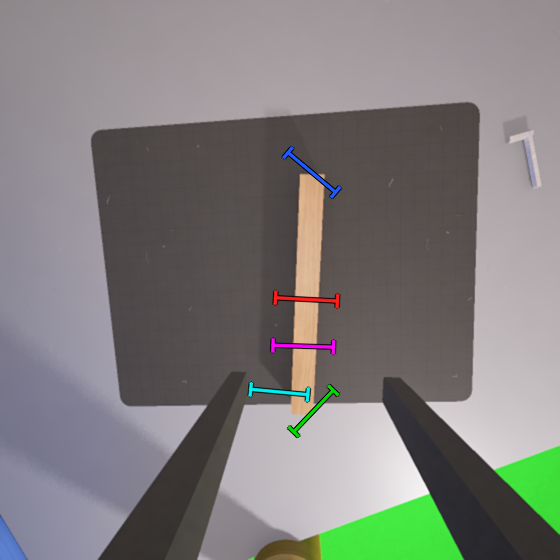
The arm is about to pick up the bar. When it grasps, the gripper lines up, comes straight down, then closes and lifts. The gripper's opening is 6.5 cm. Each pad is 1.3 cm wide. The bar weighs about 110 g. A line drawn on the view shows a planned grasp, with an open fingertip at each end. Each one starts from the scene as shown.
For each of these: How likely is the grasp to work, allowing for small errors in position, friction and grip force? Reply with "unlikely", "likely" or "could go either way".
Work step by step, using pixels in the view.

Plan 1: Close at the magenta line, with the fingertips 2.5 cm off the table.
Open fingertips: [272, 345] and [333, 347]
Way in: clear.
The fingers overlap it by 0.5 cm from their tips.
Width at the pads: 2.3 cm
Once gripped, the pads press on it head-on.
Weight: about 110 g
Center of mass: [306, 297], 5.1 cm horizontally from the middle of where it's gripped
The pads can hold that.
Answer: likely

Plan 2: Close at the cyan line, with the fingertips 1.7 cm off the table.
Open fingertips: [250, 389] and [307, 394]
Way in: a finger hits the bar at [308, 396].
Answer: unlikely

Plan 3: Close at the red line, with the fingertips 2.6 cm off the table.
Open fingertips: [275, 297] and [337, 301]
Way in: clear.
The fingers overlap it by 0.4 cm from their tips.
Width at the pads: 2.3 cm
Once gripped, the pads press on it head-on.
Weight: about 110 g
Center of mass: [306, 297], 0.1 cm horizontally from the middle of where it's gripped
The pads can hold that.
Answer: likely
